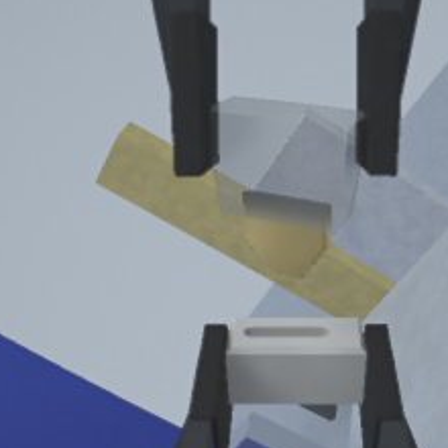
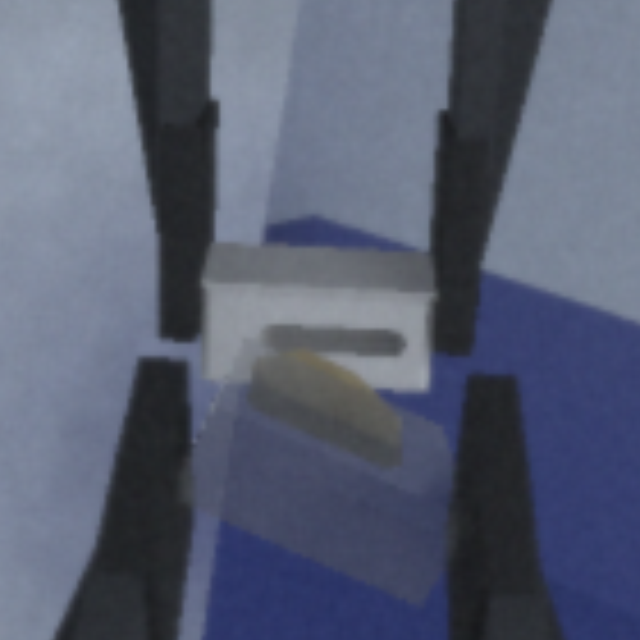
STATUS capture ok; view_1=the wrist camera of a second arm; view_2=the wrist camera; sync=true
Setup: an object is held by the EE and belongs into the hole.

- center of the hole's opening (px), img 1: [286, 331]
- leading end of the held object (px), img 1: [286, 274]
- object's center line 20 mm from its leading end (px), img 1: [286, 188]
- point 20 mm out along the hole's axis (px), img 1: [285, 256]
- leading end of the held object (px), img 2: [329, 365]
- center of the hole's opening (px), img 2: [332, 340]
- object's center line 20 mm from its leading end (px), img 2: [325, 437]
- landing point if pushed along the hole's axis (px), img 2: [332, 306]
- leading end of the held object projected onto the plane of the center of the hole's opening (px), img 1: [287, 344]

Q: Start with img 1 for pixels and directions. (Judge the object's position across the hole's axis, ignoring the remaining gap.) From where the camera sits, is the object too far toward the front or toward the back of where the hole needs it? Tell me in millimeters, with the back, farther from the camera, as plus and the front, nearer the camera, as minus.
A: -5.2 mm

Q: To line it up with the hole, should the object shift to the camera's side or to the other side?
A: the other side

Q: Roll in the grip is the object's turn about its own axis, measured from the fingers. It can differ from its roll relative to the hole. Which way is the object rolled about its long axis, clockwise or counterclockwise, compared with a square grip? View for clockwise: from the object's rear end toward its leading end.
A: clockwise

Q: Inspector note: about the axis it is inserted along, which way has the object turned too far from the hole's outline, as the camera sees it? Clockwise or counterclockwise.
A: clockwise

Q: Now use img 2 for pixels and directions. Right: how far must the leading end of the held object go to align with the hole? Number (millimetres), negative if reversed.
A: 0.3

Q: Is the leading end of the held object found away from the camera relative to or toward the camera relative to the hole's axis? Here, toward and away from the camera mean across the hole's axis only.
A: toward
